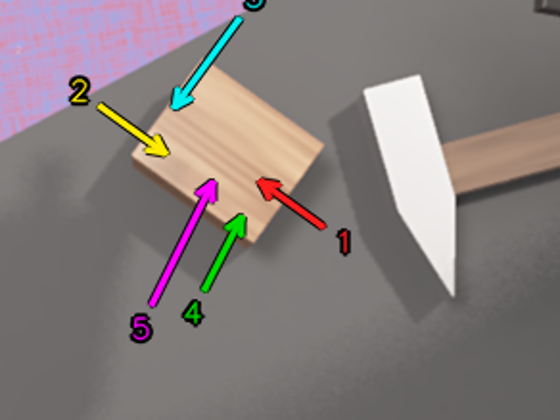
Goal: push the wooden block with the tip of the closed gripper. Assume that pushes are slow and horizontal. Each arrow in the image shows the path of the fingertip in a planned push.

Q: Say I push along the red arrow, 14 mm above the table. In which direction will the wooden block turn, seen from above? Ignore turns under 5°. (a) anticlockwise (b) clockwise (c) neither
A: c
